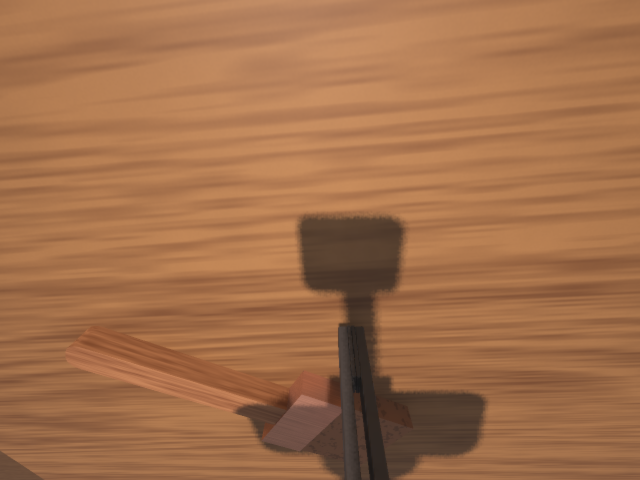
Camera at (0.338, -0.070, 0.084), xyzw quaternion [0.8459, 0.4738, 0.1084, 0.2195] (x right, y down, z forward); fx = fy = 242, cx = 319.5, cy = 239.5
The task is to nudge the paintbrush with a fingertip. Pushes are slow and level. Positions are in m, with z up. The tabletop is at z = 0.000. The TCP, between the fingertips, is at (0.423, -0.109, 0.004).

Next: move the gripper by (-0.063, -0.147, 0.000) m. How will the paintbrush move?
It slides, and turns counterclockwise by about 10° (seen from above).

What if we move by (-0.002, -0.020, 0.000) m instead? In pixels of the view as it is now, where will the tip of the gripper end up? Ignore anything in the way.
(312, 345)

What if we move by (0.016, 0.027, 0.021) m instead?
(435, 376)

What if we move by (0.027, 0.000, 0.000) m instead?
(375, 364)

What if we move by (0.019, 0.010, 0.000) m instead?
(386, 350)

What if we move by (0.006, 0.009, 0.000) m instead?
(373, 333)
